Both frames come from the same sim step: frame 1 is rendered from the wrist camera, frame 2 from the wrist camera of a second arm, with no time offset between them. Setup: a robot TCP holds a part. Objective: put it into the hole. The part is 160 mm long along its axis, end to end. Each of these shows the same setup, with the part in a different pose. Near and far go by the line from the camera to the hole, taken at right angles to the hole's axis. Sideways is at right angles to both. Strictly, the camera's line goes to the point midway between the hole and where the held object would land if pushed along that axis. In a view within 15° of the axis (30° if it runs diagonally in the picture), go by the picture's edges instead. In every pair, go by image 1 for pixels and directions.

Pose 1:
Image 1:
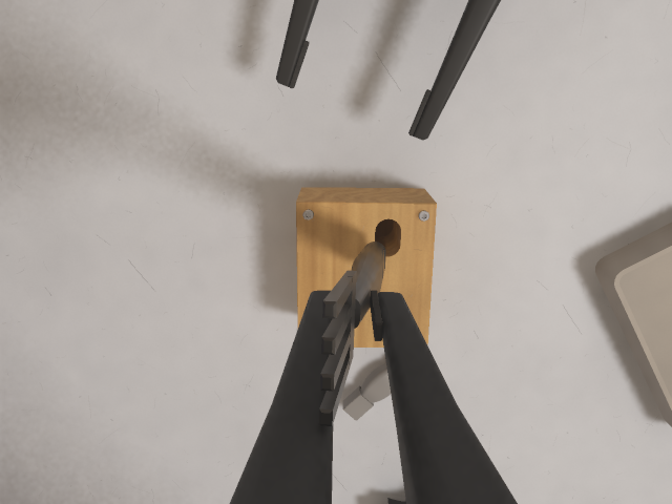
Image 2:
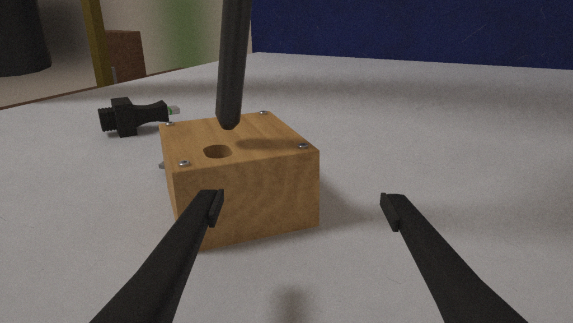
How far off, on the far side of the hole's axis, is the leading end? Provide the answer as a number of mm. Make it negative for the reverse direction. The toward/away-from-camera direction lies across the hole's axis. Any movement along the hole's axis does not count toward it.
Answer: 4.9
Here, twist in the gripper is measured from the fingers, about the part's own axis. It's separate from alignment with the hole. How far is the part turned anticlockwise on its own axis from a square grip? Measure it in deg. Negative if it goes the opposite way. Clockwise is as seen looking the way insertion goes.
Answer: -1
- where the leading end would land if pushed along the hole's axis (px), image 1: [373, 252]
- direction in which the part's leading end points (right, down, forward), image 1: [0.11, -0.08, 0.99]
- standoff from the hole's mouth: 9.0 mm

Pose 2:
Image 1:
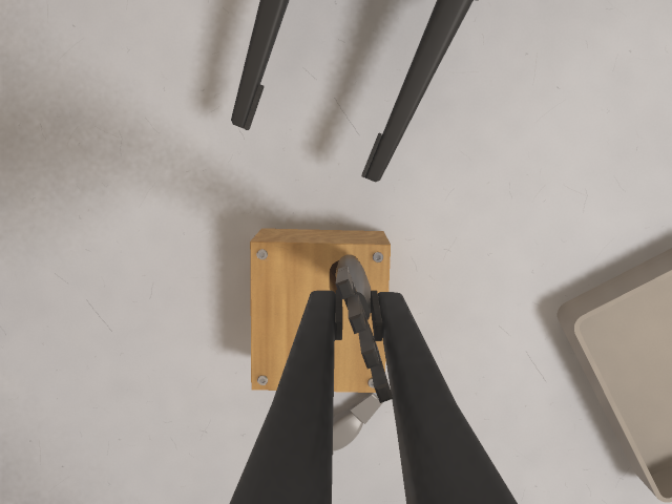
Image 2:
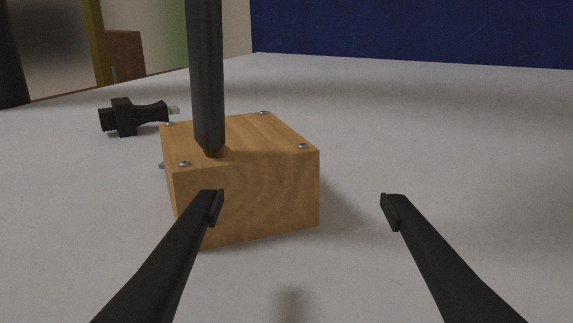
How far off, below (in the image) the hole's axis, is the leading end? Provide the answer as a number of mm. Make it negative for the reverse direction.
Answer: -4.3
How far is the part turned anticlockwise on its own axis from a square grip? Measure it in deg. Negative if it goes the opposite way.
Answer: 22
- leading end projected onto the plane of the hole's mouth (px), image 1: [351, 269]
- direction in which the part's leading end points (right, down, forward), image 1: [0.02, -0.03, 1.00]
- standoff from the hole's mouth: 3.4 mm

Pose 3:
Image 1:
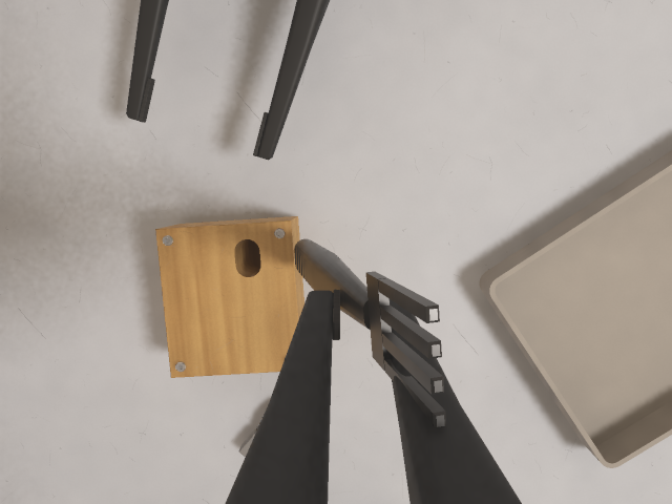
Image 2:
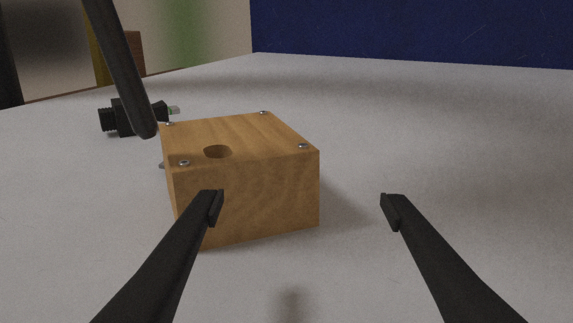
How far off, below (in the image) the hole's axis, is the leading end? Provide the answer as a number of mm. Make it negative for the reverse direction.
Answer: -2.6
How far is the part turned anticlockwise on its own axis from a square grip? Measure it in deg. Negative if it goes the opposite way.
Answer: 6
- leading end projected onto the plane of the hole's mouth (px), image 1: [306, 252]
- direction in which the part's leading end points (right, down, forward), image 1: [-0.18, -0.09, 0.98]
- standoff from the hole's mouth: 11.2 mm

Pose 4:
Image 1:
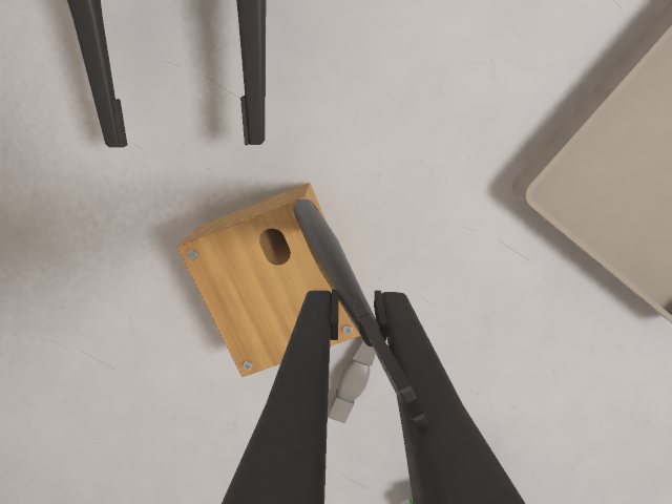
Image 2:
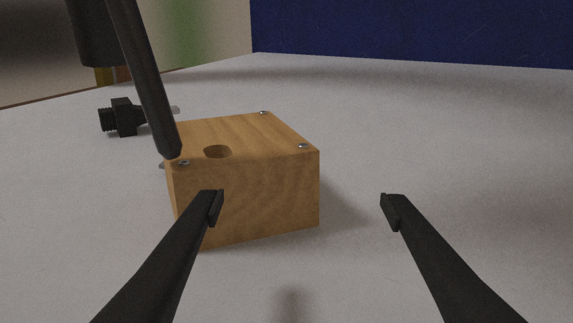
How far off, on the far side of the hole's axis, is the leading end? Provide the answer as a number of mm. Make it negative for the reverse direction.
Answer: -20.1
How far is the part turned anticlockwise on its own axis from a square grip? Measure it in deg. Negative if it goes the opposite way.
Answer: 26
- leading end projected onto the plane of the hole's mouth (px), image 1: [307, 212]
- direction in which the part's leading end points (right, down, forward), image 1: [-0.16, -0.27, 0.95]
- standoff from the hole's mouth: 4.3 mm

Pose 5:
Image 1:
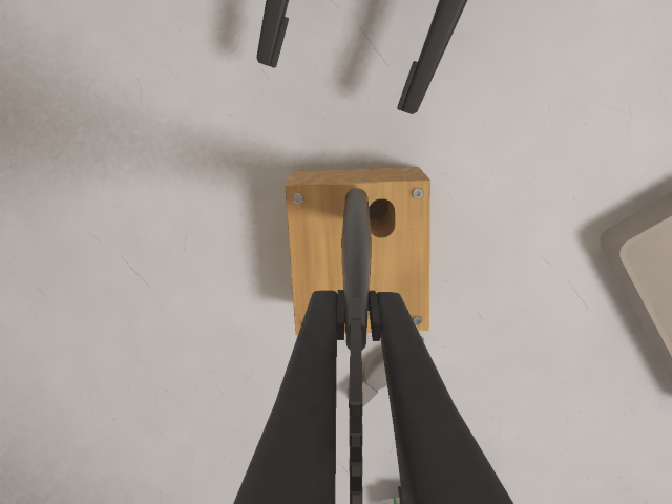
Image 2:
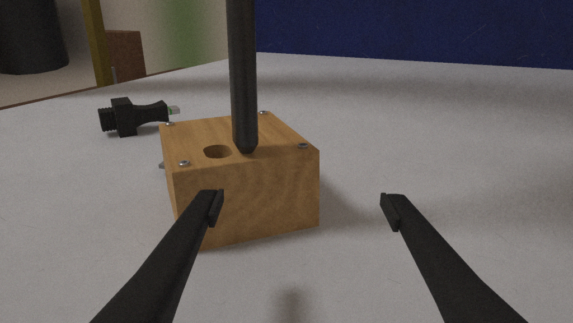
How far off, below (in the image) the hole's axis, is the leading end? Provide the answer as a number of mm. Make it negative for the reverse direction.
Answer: -6.7
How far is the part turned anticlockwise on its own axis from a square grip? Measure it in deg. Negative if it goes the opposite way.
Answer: 2
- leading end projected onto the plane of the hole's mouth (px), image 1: [356, 203]
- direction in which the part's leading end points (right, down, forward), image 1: [0.04, -0.32, 0.95]
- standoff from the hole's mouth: 1.2 mm
